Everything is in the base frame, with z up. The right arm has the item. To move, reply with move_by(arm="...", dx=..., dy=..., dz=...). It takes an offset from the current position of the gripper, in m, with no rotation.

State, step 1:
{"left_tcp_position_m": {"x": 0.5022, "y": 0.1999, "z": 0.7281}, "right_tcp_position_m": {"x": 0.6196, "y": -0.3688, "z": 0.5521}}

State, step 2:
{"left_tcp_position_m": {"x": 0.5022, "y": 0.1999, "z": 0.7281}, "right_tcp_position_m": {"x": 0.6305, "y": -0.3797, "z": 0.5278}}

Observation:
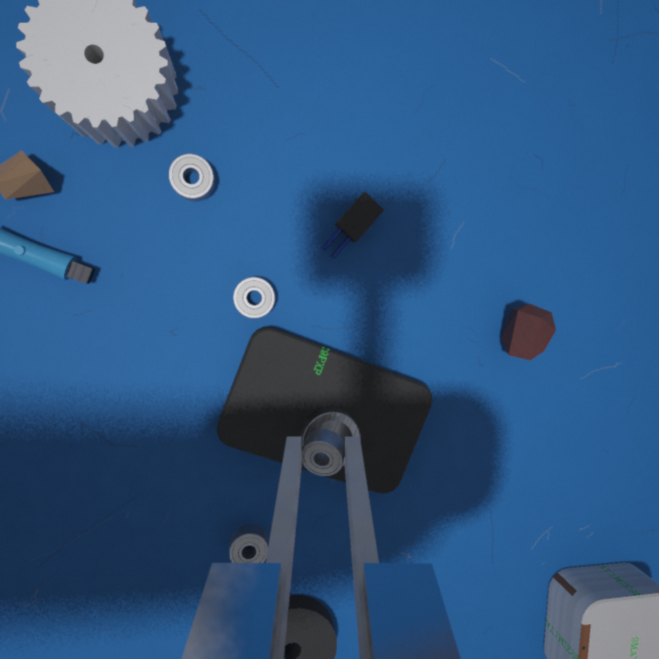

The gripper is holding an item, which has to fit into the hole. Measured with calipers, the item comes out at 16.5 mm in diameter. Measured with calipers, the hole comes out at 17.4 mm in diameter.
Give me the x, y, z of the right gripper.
{"x": 0.6305, "y": -0.3797, "z": 0.5278}
